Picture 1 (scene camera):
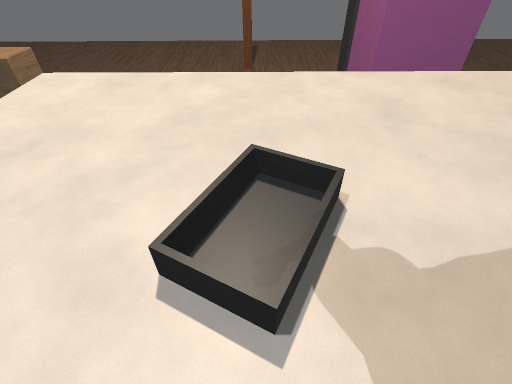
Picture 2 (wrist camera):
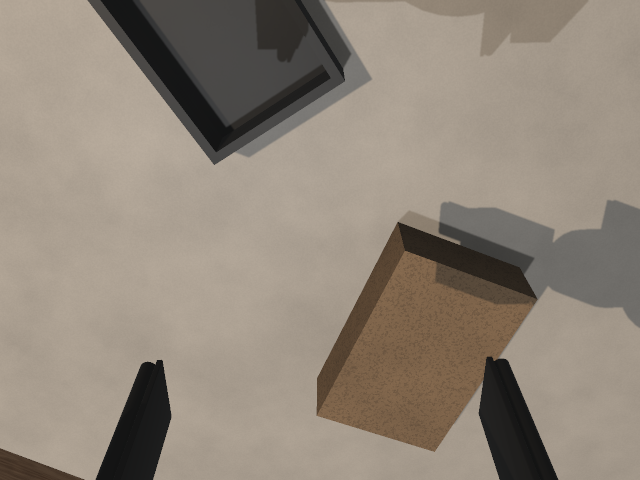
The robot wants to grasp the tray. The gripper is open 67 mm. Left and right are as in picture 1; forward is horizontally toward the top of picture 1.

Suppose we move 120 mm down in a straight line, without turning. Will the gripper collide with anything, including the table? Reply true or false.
false
